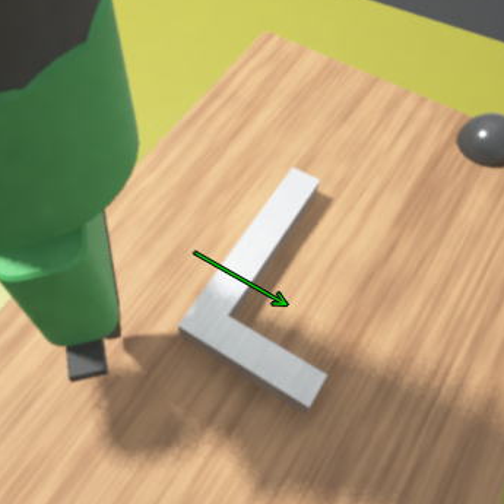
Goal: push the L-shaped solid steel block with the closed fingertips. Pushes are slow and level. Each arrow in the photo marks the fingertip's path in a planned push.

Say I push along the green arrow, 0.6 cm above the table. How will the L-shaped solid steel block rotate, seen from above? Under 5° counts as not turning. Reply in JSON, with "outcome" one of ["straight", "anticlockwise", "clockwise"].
{"outcome": "straight"}

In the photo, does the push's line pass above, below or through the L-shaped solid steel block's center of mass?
Through it

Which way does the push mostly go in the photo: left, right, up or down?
right
